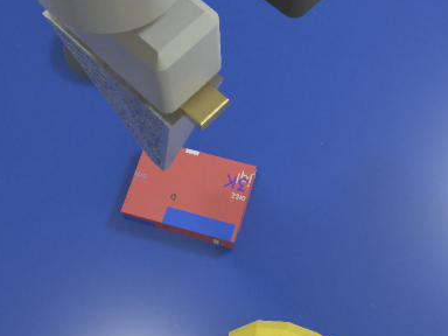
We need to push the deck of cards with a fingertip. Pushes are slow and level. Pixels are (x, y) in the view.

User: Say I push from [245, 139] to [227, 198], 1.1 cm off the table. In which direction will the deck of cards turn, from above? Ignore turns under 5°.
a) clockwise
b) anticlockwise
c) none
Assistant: a
